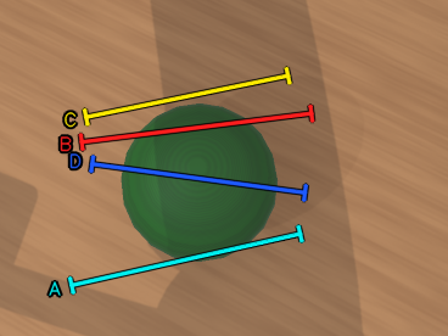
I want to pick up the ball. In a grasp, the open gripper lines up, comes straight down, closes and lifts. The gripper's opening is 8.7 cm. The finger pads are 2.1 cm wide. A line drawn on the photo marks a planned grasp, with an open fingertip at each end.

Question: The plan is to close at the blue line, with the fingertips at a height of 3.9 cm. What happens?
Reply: It's held firmly, and lifts cleanly.
